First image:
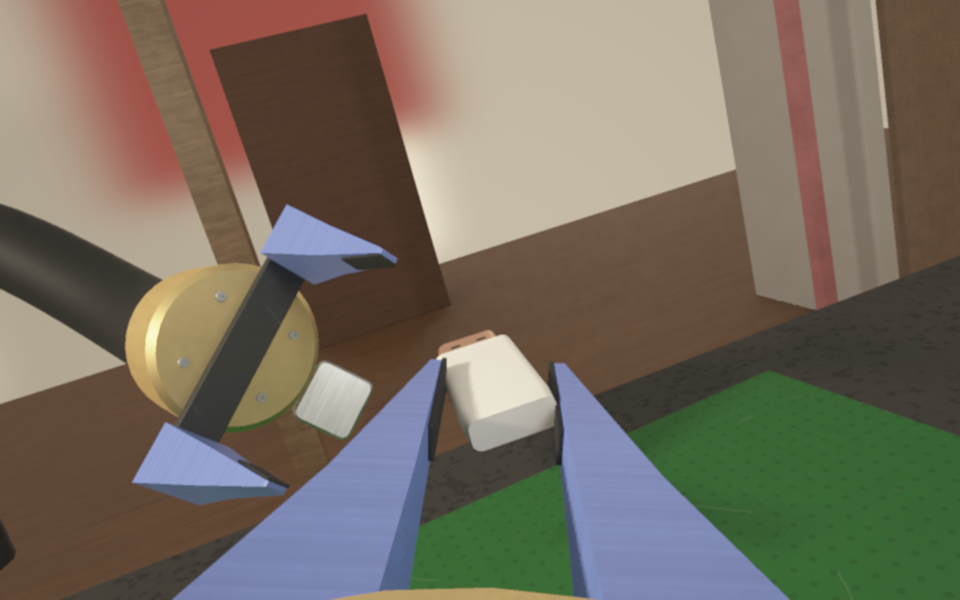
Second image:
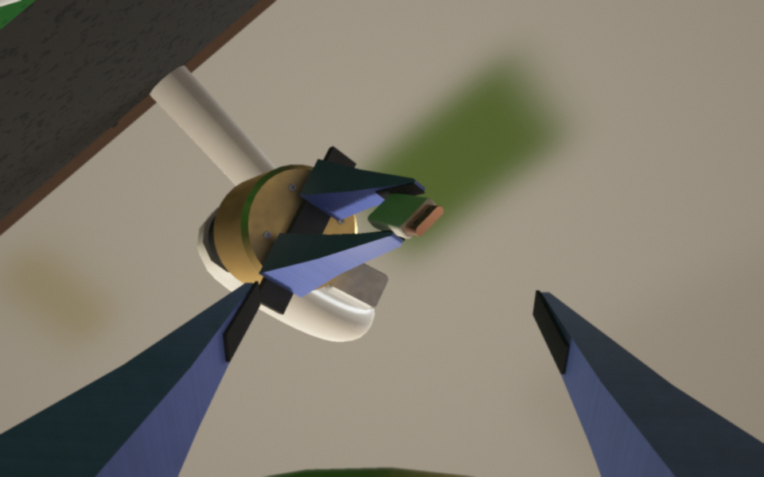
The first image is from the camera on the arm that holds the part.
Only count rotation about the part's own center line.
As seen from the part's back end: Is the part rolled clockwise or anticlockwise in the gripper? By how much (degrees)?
anticlockwise, 15 degrees

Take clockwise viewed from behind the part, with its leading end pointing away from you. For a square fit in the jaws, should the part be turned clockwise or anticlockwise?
clockwise

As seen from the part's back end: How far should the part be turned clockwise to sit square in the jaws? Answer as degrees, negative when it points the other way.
15

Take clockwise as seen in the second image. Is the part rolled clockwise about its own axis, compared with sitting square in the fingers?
yes
